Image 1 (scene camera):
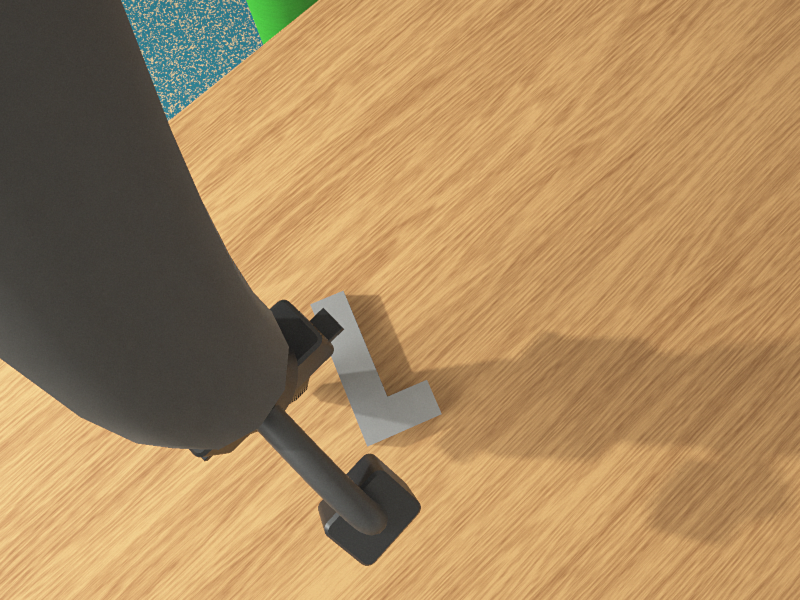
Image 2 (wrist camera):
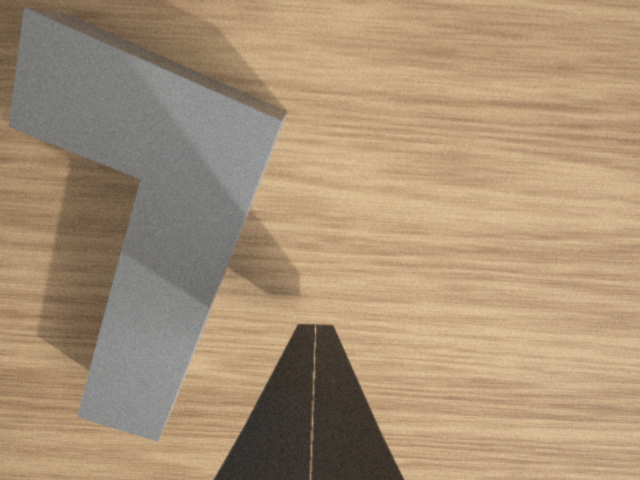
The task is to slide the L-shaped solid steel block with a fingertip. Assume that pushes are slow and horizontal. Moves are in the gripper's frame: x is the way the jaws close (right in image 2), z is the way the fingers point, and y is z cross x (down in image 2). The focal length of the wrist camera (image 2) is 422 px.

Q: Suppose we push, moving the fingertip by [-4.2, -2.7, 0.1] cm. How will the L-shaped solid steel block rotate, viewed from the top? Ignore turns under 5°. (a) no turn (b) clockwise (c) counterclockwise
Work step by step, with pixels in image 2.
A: The push goes from [315, 331] to [159, 243].
In image 2, it goes mostly left.
The center of mass is at [159, 243].
The push's line passes through the center of mass.
Pushing left, through the center of mass, slides it with almost no turn.
Answer: a

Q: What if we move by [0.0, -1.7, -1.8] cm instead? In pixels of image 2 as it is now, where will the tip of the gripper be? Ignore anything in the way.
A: [315, 323]

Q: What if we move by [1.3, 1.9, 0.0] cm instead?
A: [355, 381]
